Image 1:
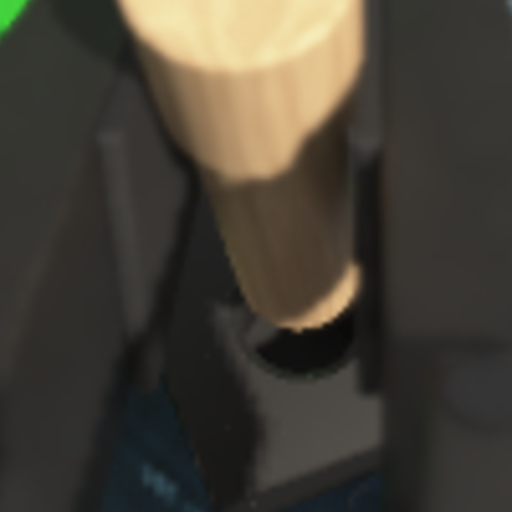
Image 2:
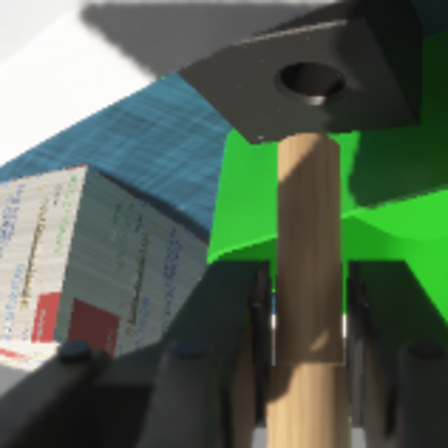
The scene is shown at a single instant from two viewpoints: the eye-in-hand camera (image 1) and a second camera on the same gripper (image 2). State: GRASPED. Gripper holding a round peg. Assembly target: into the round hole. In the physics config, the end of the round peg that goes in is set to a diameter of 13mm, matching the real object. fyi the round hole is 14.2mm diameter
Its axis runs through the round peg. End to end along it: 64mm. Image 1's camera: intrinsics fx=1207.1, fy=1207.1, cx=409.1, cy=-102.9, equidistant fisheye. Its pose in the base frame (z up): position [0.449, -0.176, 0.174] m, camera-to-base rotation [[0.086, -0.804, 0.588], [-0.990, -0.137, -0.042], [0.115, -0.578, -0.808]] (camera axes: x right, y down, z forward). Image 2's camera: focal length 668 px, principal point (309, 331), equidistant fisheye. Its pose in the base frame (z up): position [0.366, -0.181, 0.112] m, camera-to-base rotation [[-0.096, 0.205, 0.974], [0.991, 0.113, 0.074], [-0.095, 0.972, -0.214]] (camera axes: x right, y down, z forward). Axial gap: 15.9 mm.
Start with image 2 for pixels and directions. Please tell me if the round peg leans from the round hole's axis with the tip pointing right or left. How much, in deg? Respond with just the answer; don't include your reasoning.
Left, 5 degrees
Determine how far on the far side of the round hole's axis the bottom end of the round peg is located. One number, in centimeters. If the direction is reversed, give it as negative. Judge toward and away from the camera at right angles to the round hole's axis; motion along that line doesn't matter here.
0.0
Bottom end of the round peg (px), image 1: (298, 272)
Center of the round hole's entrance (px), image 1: (300, 314)
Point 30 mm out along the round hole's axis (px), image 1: (310, 233)
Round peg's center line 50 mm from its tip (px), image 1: (255, 59)
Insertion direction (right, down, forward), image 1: [-0.11, 0.58, 0.81]
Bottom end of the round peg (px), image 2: (309, 148)
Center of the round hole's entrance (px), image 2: (312, 84)
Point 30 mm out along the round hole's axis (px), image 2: (298, 209)
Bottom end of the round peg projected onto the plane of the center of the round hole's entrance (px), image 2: (316, 85)
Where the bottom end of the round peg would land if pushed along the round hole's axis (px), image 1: (294, 311)
